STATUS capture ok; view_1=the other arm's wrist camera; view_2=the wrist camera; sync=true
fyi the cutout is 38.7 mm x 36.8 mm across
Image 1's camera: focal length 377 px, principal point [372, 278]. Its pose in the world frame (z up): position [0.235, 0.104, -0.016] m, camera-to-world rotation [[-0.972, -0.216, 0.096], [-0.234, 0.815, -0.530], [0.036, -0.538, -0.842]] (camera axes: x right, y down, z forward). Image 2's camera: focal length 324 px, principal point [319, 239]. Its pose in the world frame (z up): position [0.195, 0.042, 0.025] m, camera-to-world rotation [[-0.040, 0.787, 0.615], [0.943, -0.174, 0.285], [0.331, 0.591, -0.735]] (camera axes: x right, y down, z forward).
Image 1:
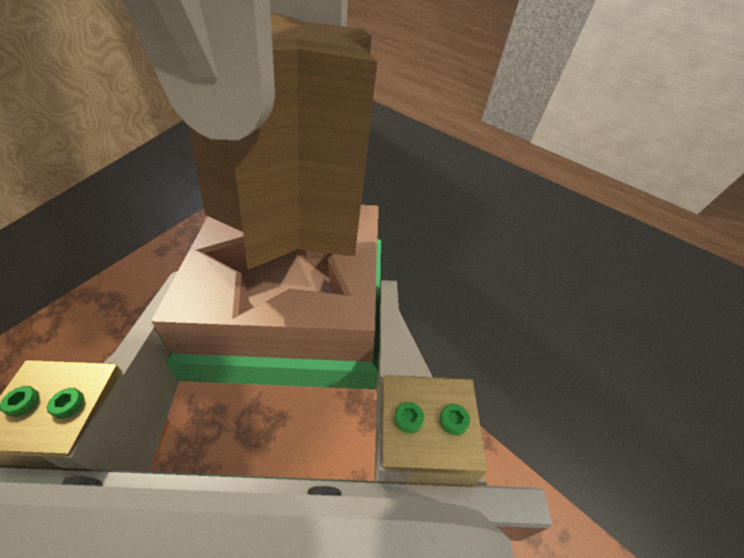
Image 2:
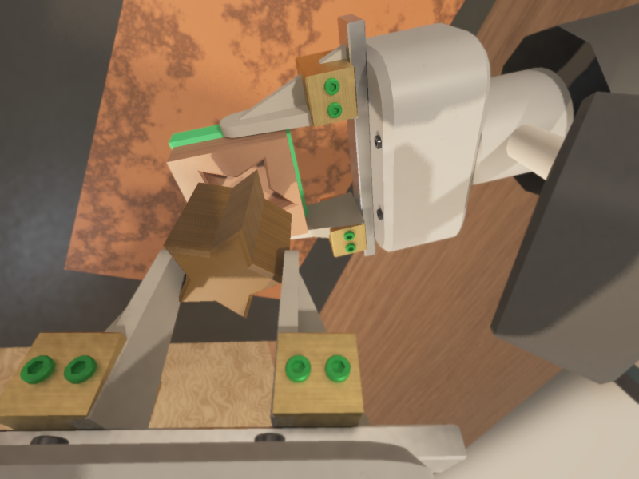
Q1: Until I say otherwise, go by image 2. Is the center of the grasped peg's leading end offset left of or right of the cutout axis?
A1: left
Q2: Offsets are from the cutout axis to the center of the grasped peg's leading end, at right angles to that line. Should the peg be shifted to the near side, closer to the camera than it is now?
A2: No
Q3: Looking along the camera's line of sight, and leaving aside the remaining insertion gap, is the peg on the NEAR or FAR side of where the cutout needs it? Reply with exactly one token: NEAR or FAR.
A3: NEAR
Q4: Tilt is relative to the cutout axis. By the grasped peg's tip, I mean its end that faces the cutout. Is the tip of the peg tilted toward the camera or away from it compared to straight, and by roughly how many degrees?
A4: Away from the camera, 3°
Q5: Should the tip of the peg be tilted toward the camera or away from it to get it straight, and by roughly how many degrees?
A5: Toward the camera, 3°
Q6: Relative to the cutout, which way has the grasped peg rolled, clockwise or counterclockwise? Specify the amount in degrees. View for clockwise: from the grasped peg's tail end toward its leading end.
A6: counterclockwise, 3°
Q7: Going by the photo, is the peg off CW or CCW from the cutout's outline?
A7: It's off 3° CCW.
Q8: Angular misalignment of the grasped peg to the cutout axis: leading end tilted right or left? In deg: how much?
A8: right, 7°
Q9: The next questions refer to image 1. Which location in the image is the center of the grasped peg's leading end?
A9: [289, 226]
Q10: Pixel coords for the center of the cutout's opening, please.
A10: [283, 253]
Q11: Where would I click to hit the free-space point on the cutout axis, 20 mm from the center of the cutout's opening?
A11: [270, 184]
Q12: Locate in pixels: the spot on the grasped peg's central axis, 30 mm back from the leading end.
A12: [285, 88]
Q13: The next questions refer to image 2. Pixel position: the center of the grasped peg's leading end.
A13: [243, 209]
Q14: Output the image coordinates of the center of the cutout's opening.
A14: [245, 201]
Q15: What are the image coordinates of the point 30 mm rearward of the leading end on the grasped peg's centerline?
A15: [229, 259]
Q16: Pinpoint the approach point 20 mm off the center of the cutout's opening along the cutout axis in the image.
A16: [244, 232]
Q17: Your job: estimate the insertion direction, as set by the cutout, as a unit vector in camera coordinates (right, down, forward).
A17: [-0.15, -0.65, 0.75]
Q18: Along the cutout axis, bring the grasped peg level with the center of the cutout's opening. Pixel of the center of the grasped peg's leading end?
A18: [243, 196]
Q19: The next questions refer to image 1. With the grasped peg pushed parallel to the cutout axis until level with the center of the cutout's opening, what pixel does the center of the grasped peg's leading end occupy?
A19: [293, 254]
